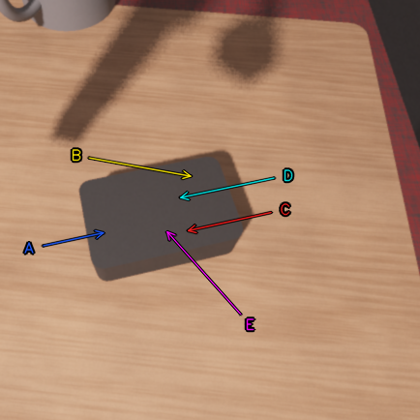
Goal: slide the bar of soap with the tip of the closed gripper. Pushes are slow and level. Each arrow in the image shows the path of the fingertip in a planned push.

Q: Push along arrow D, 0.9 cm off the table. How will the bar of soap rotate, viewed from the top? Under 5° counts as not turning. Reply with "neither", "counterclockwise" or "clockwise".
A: counterclockwise
